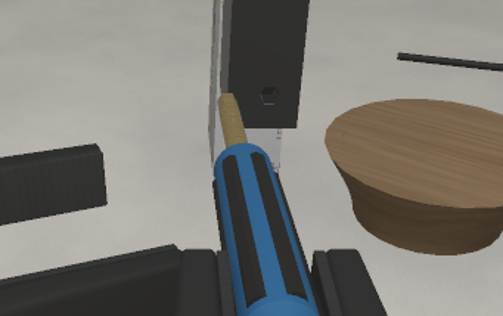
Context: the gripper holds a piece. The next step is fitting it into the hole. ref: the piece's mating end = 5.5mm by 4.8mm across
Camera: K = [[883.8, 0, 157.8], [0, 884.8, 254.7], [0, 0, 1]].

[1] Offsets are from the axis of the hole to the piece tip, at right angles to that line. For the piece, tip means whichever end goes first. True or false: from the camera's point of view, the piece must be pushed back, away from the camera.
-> True

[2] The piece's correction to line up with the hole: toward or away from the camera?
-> Away

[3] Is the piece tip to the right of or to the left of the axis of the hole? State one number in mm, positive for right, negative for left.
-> -12

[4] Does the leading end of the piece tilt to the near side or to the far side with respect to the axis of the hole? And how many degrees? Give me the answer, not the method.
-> 8.3° to the far side

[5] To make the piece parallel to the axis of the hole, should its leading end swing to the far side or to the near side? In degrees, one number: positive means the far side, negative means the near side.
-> -8.3

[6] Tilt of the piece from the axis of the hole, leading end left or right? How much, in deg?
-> 1.8° left

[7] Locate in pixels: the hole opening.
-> (269, 96)

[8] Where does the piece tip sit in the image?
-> (226, 100)

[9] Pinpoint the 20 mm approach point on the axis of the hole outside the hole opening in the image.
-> (277, 127)

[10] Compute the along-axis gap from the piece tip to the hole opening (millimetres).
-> 8

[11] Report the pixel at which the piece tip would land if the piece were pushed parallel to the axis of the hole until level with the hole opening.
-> (224, 89)
